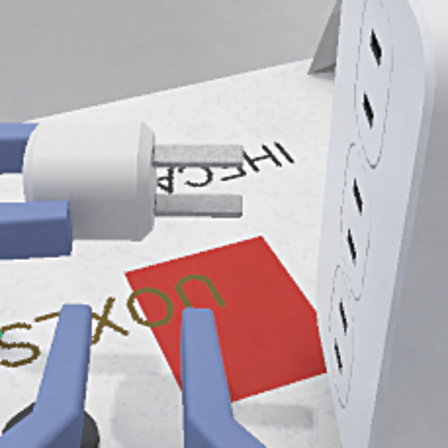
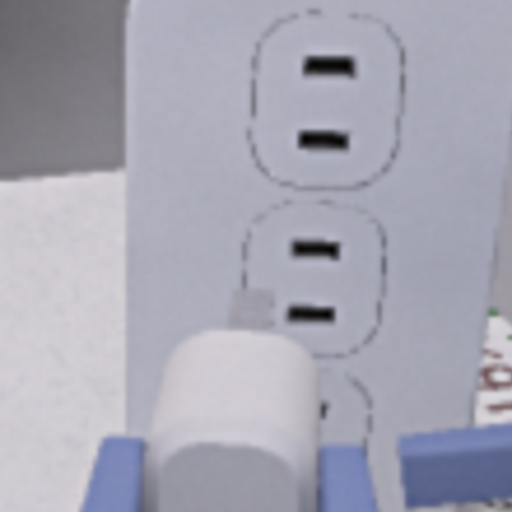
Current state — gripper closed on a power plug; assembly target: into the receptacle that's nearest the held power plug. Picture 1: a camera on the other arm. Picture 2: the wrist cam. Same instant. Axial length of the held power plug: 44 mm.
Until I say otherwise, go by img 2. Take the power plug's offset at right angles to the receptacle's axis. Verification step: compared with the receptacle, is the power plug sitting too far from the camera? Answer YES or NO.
NO

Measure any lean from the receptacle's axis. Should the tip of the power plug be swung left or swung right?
It should be swung left.

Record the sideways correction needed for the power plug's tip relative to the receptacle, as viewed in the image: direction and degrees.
Left, 4°

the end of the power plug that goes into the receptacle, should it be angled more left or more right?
left

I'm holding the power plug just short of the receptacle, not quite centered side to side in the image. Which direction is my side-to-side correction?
Rightward.

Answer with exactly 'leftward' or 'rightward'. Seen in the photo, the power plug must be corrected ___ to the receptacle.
rightward
